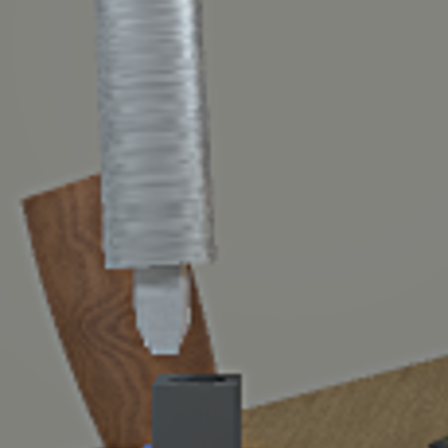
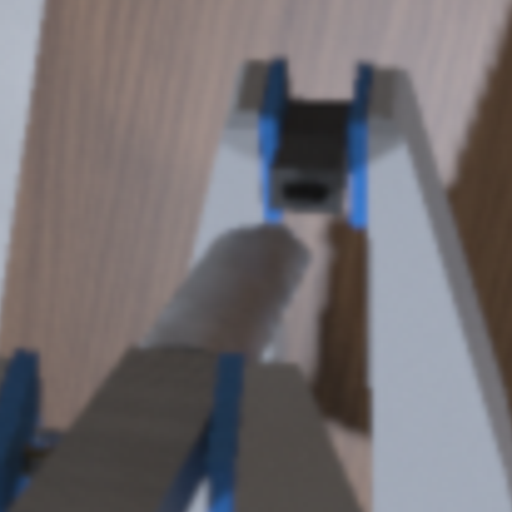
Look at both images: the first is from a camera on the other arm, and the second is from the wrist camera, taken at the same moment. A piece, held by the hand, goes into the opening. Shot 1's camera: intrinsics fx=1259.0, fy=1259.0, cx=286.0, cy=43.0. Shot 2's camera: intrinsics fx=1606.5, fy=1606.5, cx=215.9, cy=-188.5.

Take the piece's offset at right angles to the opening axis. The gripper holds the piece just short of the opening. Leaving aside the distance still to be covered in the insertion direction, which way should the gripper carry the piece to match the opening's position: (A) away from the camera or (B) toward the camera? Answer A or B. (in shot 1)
A
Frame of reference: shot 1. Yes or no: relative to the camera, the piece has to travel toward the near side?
No
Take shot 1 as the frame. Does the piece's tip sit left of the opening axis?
yes
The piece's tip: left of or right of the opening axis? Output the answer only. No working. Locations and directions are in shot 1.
left
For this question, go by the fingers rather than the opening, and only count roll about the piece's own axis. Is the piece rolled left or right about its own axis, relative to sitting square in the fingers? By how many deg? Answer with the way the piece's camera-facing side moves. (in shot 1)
1 degree left
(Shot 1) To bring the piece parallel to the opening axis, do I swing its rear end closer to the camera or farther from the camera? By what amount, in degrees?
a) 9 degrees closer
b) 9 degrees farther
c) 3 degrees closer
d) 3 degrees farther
a
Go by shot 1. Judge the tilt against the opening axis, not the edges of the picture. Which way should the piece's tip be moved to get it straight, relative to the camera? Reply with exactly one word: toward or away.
away
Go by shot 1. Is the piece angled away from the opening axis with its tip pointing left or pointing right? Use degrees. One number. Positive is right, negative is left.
3
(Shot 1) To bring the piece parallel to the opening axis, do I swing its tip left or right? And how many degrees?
3 degrees left
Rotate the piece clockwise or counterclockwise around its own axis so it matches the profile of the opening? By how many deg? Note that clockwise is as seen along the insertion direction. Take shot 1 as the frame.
0 degrees
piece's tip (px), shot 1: [164, 354]
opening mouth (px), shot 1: [197, 379]
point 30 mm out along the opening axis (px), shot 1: [196, 111]
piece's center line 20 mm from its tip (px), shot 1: [155, 171]
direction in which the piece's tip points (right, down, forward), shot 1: [0.07, 0.98, -0.18]
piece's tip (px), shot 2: [276, 228]
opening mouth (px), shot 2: [304, 192]
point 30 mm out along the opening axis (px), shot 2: [274, 316]
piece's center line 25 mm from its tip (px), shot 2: [232, 300]
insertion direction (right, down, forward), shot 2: [0.16, -0.22, 0.96]
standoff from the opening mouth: 3.6 mm
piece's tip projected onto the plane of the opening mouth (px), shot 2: [280, 214]
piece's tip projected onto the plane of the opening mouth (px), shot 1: [165, 386]
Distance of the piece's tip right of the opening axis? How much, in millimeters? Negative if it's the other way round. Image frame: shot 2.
-2.3
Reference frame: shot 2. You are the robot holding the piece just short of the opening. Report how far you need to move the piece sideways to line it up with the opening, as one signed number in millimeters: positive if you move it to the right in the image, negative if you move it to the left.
+2.3 mm
